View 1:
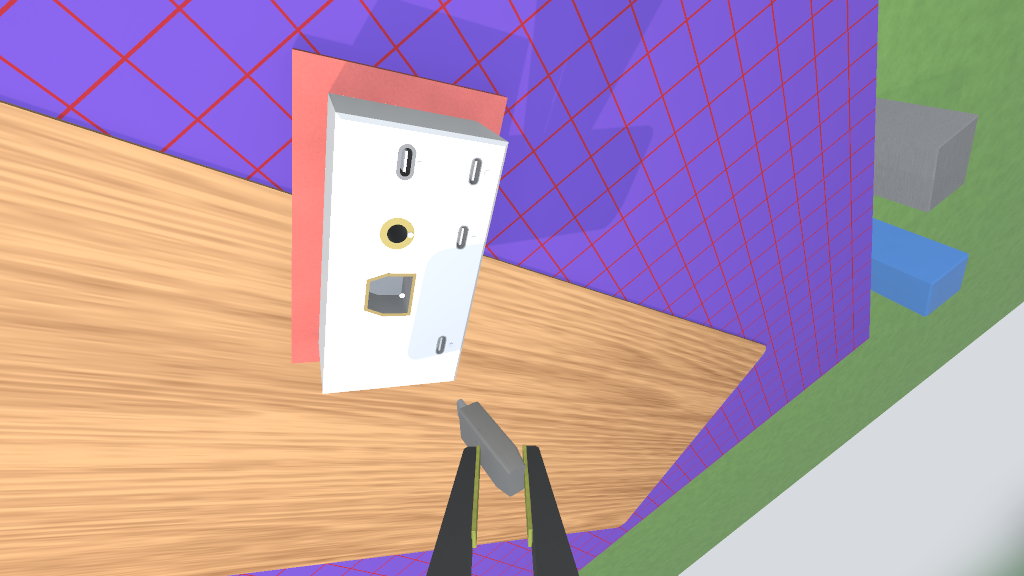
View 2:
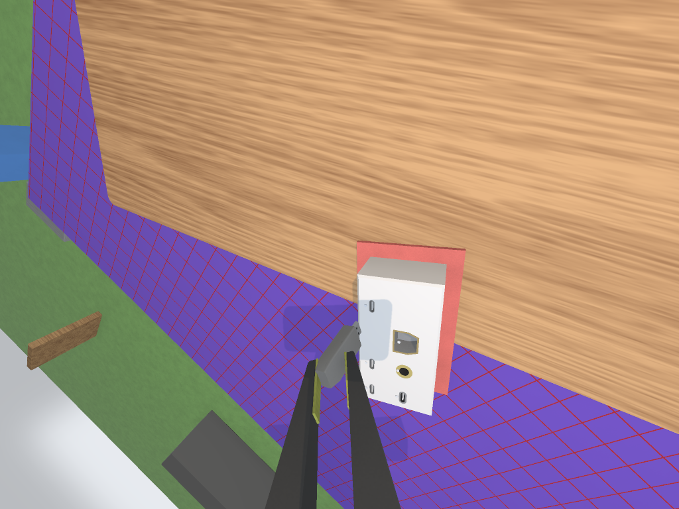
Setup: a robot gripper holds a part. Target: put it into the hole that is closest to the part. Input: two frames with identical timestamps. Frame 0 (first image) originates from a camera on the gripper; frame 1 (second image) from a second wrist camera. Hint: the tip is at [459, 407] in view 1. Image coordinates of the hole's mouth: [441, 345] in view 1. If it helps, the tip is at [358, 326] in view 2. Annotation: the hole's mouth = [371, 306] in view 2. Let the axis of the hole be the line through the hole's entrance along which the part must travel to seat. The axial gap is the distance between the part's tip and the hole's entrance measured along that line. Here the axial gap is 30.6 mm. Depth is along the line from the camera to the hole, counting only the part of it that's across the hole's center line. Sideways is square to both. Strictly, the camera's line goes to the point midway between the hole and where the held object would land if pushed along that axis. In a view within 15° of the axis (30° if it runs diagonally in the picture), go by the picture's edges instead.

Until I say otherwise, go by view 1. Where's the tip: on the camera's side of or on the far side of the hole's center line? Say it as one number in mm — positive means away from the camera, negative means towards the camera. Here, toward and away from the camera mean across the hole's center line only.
4.1
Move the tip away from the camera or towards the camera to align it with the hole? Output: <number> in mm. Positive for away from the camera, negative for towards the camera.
-4.1
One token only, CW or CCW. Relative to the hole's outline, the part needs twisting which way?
CW
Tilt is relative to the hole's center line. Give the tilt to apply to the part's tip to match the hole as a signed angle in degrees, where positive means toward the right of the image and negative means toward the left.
+11.3°
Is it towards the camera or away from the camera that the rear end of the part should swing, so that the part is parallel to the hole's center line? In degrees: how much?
Away, 3.8°
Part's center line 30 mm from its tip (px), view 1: [504, 464]
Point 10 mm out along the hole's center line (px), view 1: [447, 360]
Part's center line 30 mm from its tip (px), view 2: [331, 367]
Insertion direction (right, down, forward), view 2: [0.36, -0.35, 0.86]
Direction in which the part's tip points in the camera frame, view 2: [0.49, -0.46, 0.74]
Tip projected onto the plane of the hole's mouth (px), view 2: [372, 300]
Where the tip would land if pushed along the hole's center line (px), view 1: [438, 354]
